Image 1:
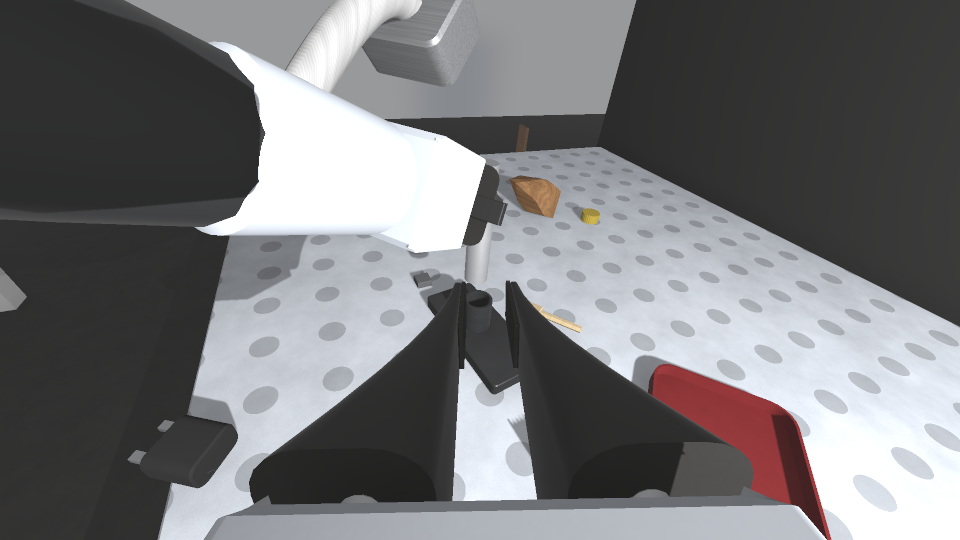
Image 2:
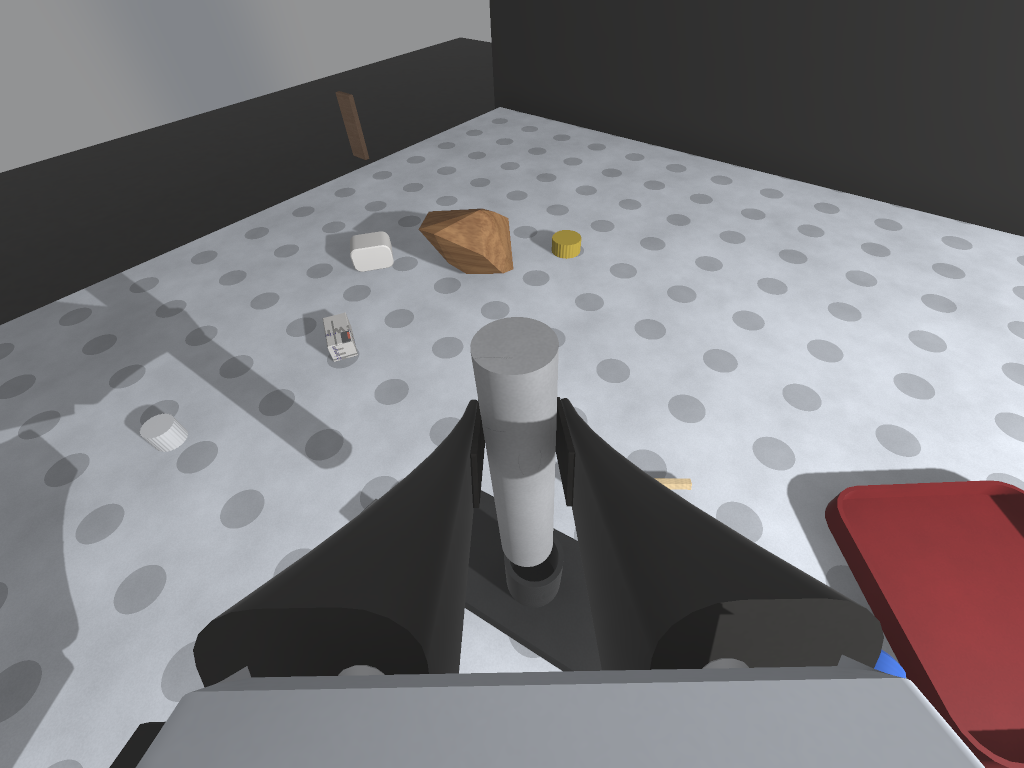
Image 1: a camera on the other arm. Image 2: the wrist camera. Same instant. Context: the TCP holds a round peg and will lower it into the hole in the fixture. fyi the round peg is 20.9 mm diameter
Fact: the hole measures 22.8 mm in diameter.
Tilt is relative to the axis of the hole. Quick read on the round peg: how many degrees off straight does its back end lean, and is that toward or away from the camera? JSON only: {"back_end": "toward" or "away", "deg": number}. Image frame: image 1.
{"back_end": "away", "deg": 3}
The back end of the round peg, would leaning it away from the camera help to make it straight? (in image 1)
No
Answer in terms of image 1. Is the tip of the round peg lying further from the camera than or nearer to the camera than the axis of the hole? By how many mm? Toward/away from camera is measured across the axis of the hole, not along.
Nearer, 2.3 mm
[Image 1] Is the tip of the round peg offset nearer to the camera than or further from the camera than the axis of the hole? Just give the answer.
Nearer
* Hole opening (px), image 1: [478, 299]
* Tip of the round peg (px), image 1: [475, 277]
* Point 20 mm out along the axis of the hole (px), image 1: [480, 282]
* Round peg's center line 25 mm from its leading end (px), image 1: [477, 254]
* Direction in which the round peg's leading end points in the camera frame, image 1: [-0.08, 0.83, 0.55]
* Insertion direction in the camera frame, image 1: [-0.08, 0.80, 0.59]
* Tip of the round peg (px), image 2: [527, 541]
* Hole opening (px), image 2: [533, 555]
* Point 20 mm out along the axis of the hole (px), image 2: [534, 538]
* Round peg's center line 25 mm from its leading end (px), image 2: [525, 511]
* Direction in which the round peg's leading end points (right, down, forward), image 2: [0.05, 0.70, 0.72]
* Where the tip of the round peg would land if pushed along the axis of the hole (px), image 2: [527, 564]
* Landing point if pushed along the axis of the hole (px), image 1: [473, 300]
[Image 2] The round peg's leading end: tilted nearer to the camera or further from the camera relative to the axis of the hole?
Nearer
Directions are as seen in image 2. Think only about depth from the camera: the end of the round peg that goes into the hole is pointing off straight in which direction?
Toward the camera
